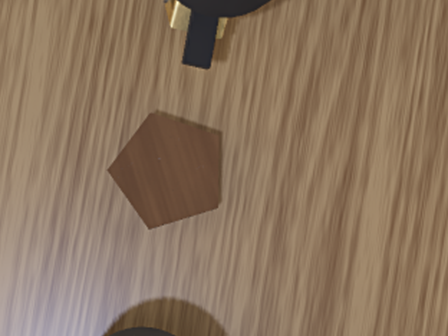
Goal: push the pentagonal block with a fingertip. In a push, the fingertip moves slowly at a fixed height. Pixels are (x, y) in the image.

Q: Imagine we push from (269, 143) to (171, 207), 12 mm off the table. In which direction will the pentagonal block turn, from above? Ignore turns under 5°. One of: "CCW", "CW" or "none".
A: CW
